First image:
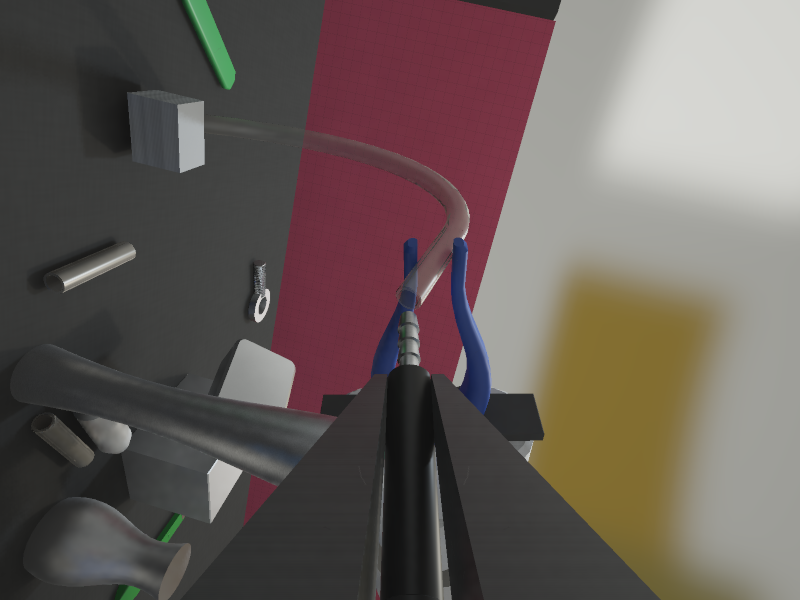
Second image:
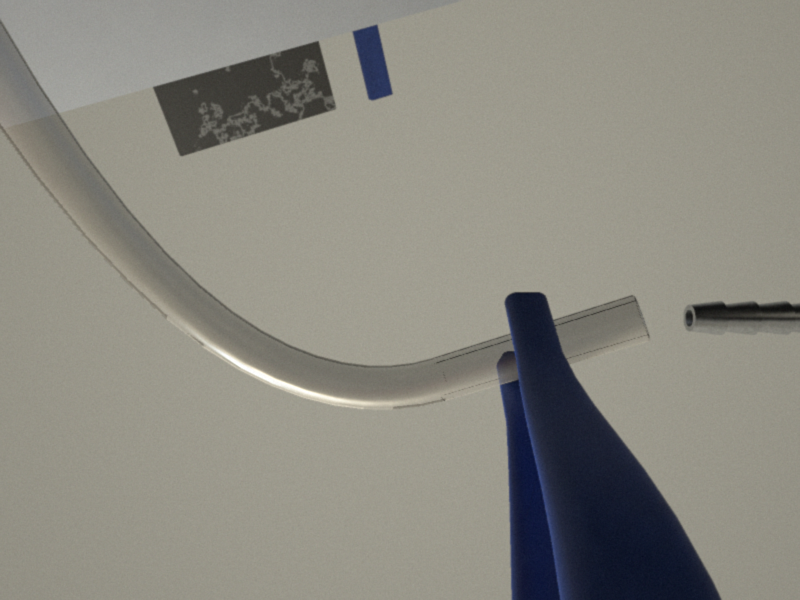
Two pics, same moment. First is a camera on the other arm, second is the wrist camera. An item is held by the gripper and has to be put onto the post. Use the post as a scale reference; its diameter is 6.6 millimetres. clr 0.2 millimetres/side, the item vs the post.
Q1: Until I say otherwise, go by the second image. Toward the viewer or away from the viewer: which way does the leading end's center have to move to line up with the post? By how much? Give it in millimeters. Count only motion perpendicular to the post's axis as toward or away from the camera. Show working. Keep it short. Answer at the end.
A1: The second image: leading end at (642, 317), post at (689, 318)
The first image: leading end at (408, 298), post at (408, 317)
Let g be the gap along the axis, d the offset away from the second image's camera, and s the offset downward in the second image
s ≈ -0.1 mm
In the second image it looks 8.3 mm out along the axis: 0.91 g + 0.41 d = 8.3
In the first image it looks 0.0 mm across the axis (right is positive): 0.64 d + 0.77 s = 0.0
Solving: g = 9.1 mm, d = 0.1 mm
So: toward, 0.1 mm
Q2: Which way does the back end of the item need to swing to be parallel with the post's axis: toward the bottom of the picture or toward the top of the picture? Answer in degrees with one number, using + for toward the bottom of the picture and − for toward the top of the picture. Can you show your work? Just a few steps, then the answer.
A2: Leading end at (642, 317)
30 mm back along its center line: (494, 362)
If it were straight, that would be at (486, 317)
The difference has a component of 46.3 px toward the bottom of the picture
At about 5.01 px/mm, that's 46.3 / 5.01 = 9.2 mm
Its back end leans asin(9.2 / 30) = 18° that way, so its leading end points toward the top of the picture
So: -18
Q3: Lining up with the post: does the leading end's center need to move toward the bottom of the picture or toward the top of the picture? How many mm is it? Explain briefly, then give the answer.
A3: Leading end at (642, 317), post at (689, 318)
Gap along the axis ≈ 9.0 mm
Pushed straight on, it lands at (688, 317)
Its miss has a component of 0.6 px toward the top of the picture
Scale that way ≈ 5.18 px/mm
Offset = 0.6 / 5.18 = 0.1 mm
So: down, 0.1 mm
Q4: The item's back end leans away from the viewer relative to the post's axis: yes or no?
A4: yes
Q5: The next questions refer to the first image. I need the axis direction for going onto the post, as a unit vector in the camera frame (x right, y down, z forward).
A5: [0.00, 0.62, -0.78]
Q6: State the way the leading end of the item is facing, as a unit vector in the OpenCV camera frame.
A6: [-0.42, 0.59, -0.69]
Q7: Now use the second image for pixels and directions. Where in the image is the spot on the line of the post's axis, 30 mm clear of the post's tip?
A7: (533, 318)
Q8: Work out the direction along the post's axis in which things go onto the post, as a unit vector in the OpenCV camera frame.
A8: [1.00, 0.00, 0.00]
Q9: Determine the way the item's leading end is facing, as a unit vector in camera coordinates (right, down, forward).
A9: [0.91, -0.32, -0.28]
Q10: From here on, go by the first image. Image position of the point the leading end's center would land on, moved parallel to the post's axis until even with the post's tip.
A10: (408, 316)
